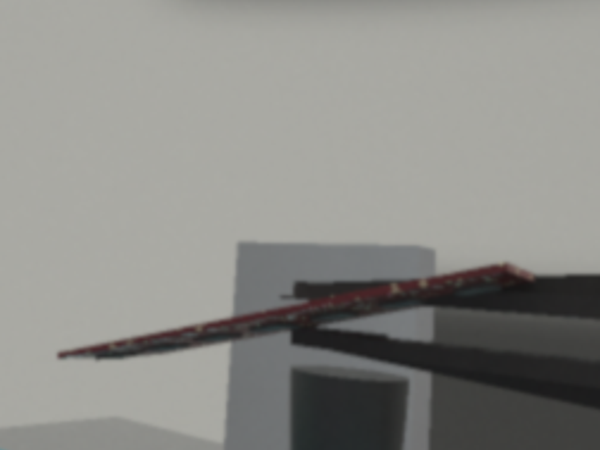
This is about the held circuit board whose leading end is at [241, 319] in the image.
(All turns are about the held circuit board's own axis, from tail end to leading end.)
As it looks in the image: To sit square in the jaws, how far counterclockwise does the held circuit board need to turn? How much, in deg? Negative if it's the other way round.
-15
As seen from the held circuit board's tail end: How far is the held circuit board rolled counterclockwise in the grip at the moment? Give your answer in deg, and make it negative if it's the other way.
-15
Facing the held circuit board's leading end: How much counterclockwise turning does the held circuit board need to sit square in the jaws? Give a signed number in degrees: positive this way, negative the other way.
-15
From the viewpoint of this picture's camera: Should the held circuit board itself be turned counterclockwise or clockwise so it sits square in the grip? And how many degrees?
clockwise, 15 deg
